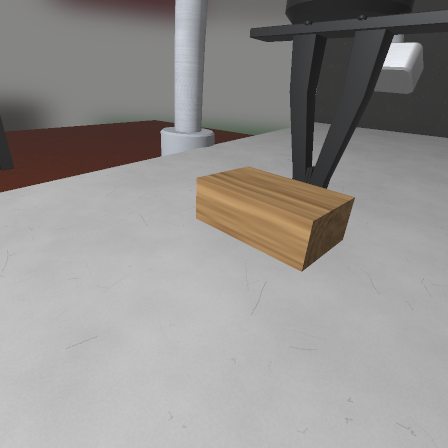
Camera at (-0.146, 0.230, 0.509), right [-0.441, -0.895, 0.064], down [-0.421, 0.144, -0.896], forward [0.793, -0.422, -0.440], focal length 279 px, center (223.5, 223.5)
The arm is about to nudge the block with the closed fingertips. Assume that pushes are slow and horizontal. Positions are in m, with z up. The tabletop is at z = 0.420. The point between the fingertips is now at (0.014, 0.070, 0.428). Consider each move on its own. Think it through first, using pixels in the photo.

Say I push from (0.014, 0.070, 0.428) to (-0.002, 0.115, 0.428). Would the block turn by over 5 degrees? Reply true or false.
Center of mass: (269, 208)
Path: (305, 202) to (272, 216)
Looking along the push, its line passes 0.001 m left of the center of mass.
That leaves almost no lever to turn it.
Answer: false

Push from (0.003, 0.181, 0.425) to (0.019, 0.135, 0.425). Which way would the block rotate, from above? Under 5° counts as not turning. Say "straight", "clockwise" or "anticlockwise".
Center of mass: (269, 208)
Path: (180, 233) to (233, 213)
Looking along the push, its line passes 0.026 m left of the center of mass.
Pushing on the left turns it clockwise.
Answer: clockwise

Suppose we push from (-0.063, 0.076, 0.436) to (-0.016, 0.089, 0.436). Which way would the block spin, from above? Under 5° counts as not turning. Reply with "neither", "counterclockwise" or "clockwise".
Center of mass: (269, 208)
Path: (390, 238) to (315, 210)
Looking along the push, its line passes 0.025 m right of the center of mass.
Pushing on the right turns it counterclockwise.
Answer: counterclockwise
